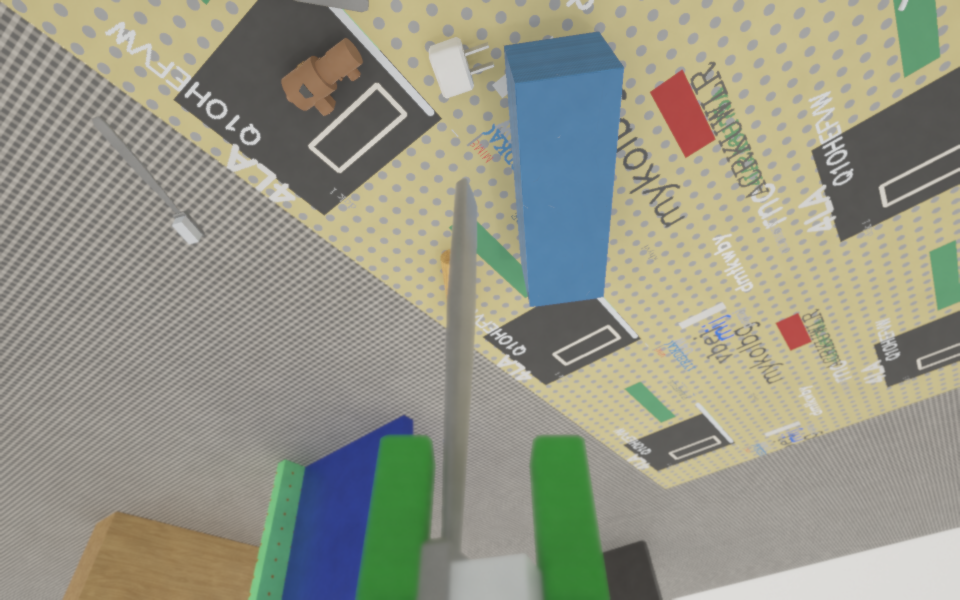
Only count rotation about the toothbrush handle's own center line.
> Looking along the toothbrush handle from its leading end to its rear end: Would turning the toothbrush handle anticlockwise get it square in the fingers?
Yes
